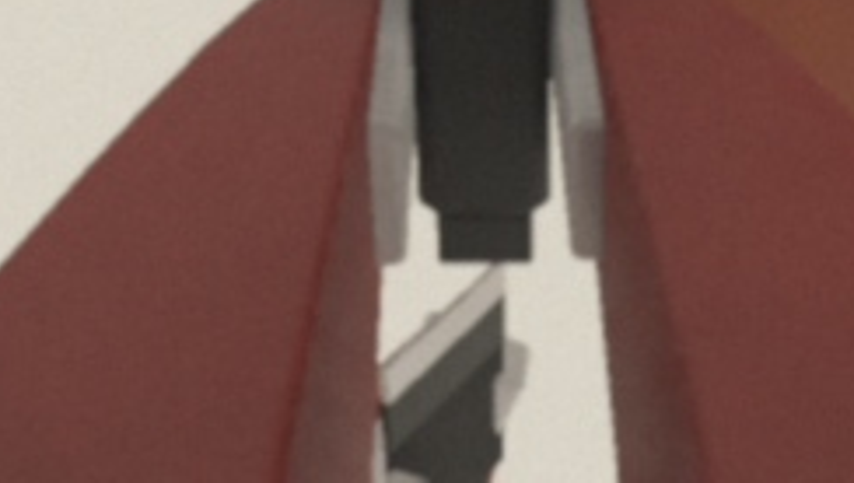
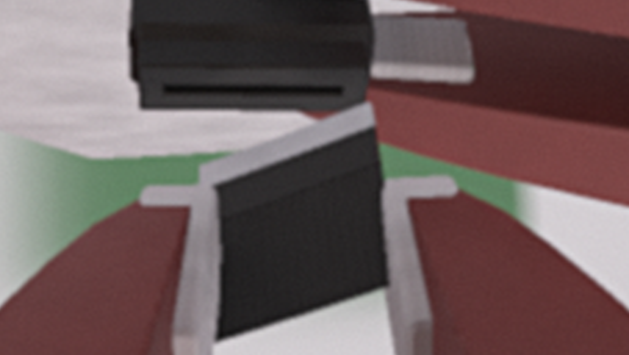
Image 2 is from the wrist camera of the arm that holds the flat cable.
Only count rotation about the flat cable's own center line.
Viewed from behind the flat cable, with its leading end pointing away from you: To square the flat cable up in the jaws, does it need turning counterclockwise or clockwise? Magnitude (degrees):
clockwise, 23°

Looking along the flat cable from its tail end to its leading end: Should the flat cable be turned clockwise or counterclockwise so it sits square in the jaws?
clockwise
